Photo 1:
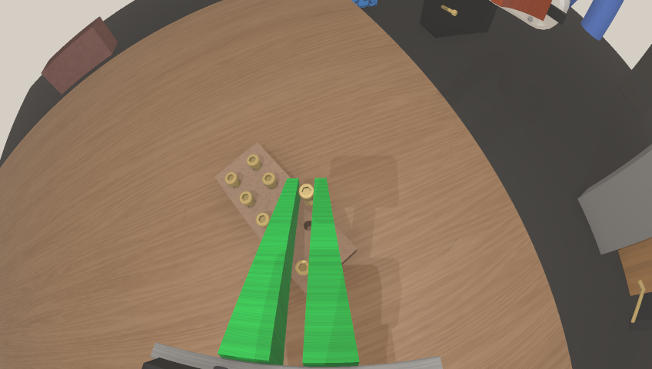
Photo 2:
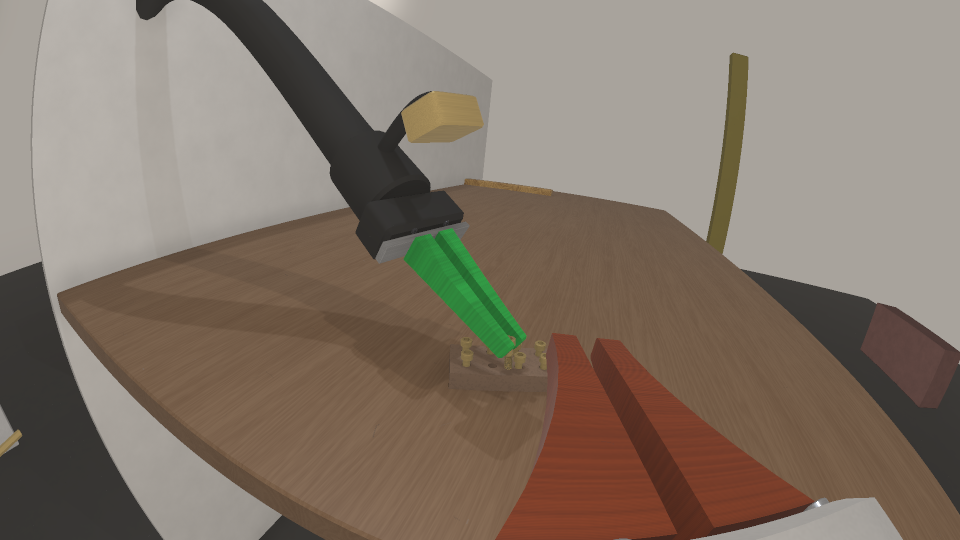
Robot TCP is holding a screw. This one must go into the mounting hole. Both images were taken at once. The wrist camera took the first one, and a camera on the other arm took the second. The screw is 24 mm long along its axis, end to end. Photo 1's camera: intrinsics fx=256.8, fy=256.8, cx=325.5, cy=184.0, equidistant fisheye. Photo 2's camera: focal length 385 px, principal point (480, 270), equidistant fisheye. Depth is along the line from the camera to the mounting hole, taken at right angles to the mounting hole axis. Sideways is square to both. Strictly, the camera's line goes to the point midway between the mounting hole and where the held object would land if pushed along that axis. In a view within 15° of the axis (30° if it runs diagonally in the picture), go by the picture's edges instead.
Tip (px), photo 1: (309, 201)
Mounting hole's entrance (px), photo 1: (308, 225)
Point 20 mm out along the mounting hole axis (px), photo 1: (304, 217)
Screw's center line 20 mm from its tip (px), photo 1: (307, 193)
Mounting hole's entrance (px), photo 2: (492, 365)
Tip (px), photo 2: (508, 367)
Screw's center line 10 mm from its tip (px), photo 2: (508, 355)
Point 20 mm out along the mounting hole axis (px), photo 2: (495, 342)
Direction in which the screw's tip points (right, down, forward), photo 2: [0.01, 0.95, 0.30]
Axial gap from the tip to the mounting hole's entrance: 5 mm
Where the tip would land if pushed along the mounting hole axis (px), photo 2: (507, 373)
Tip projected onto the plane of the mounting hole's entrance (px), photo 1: (310, 204)
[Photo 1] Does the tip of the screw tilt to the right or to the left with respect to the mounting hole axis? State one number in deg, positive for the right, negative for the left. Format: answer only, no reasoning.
-1
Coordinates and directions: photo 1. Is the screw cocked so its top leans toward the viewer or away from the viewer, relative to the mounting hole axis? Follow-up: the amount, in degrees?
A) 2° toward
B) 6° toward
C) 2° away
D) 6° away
B
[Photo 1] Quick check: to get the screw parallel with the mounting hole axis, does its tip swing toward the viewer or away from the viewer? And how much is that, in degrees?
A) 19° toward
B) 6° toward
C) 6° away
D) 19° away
B
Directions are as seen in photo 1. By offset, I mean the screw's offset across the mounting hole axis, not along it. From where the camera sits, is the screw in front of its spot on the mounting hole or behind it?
behind
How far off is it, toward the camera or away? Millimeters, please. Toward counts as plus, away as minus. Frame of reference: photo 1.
-13 mm
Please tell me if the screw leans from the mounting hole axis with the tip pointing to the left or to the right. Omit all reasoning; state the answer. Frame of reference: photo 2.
Right
